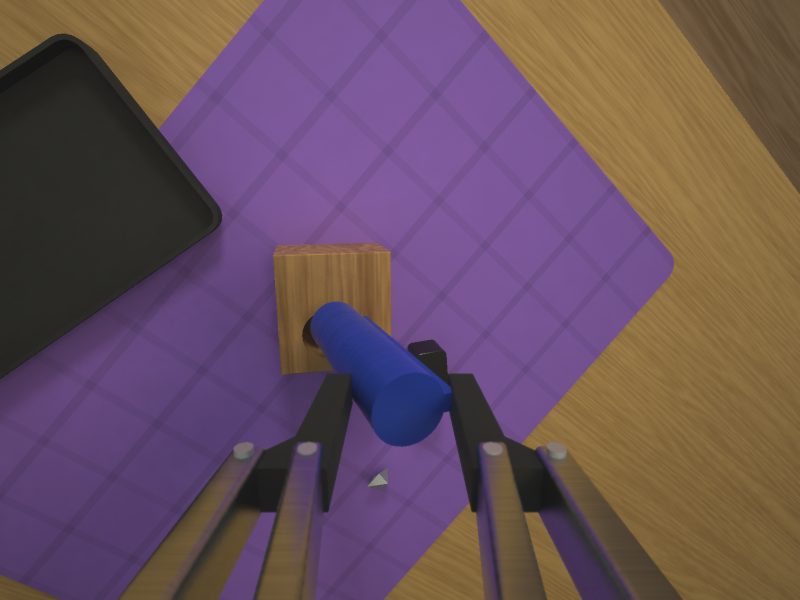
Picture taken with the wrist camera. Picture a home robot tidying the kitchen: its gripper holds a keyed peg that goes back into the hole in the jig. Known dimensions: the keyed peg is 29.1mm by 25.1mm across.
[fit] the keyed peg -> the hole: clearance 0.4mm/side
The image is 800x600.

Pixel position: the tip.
(335, 325)
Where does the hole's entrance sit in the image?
(327, 334)
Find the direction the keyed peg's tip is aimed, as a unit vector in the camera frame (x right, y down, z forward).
[-0.38, -0.23, 0.90]
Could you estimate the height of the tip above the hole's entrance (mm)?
13.1
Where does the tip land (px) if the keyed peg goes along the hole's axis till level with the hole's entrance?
(333, 318)
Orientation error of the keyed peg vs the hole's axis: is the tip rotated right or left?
left
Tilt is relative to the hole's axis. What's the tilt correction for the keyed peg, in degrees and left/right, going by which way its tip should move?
9° right
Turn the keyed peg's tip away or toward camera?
away
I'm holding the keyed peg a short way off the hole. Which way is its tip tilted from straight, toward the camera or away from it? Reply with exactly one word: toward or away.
toward
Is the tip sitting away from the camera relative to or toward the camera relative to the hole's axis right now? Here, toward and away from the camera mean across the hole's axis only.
toward
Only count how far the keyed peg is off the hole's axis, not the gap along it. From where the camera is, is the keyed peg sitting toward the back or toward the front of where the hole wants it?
front
